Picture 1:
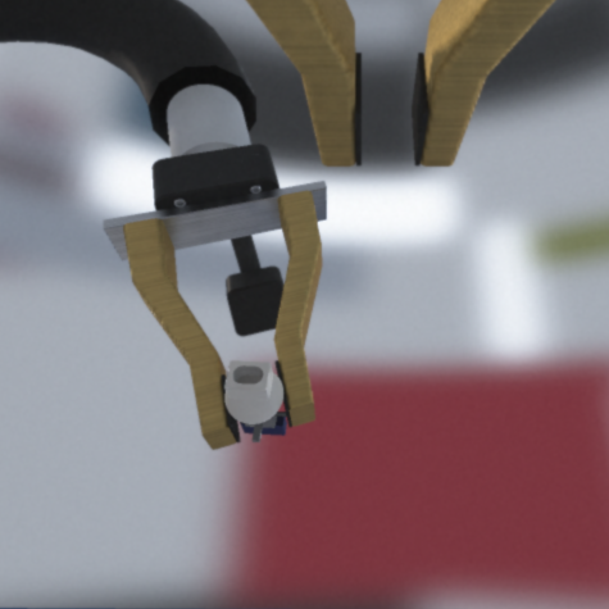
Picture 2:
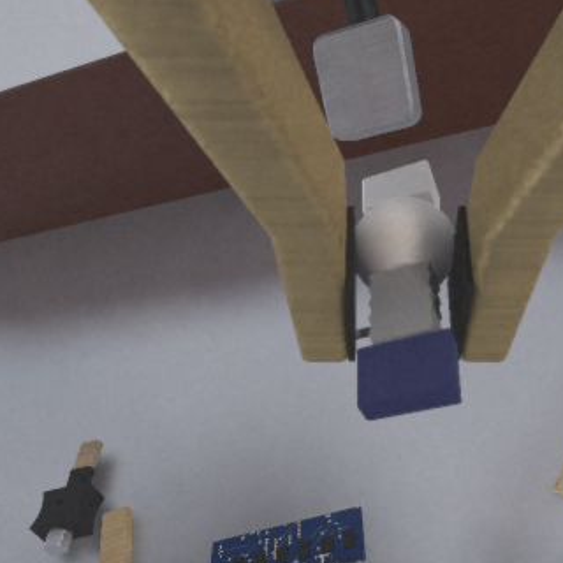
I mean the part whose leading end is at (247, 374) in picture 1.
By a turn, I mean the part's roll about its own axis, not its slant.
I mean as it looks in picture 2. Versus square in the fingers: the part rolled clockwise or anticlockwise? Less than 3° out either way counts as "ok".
Anticlockwise

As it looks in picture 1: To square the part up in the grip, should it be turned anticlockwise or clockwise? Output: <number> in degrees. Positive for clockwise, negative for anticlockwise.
-20

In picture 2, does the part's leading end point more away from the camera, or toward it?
Away

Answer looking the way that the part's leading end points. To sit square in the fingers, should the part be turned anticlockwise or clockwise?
Clockwise
